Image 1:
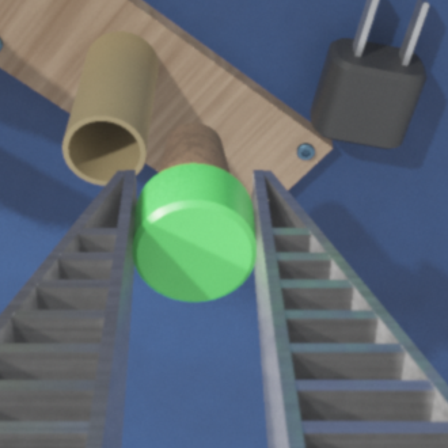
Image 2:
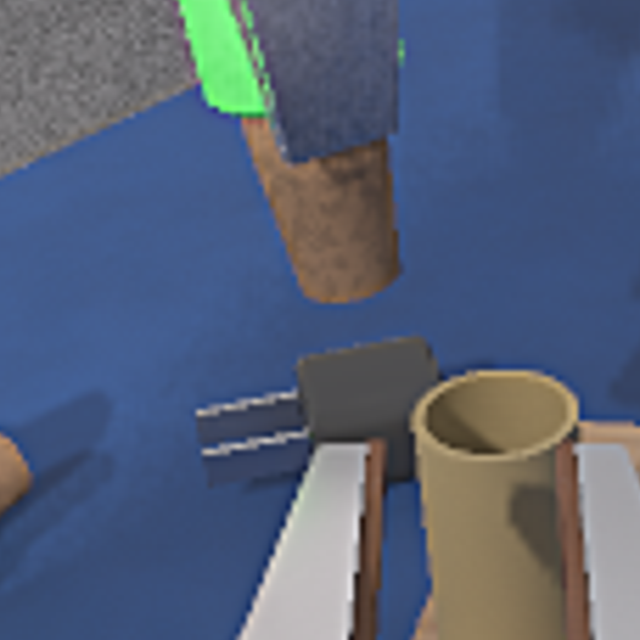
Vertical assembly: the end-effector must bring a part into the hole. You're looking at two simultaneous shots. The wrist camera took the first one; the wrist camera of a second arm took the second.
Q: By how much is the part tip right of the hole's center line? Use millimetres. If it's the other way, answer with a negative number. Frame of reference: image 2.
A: -15.7

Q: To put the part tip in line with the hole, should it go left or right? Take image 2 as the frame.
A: right

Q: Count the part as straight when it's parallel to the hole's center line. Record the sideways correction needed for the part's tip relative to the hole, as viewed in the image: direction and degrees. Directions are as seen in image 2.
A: Left, 4.8°

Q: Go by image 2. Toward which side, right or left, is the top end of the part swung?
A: left

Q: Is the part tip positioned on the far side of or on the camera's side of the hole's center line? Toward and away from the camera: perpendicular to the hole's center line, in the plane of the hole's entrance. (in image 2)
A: far side

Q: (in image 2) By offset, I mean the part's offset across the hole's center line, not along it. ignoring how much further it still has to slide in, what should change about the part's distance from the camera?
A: make it closer
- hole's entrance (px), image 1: [104, 151]
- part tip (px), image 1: [194, 148]
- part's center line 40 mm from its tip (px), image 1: [194, 252]
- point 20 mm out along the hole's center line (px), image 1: [93, 201]
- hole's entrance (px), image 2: [495, 413]
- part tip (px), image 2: [351, 277]
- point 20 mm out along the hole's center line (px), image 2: [483, 264]
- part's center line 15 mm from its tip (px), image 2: [325, 168]
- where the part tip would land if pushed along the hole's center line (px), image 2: [361, 353]
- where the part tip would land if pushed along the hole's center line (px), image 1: [196, 121]

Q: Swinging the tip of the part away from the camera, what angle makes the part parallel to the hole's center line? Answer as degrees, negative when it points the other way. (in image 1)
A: -4.5

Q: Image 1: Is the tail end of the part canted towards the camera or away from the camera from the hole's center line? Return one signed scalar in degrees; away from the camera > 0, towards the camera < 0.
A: -4.5
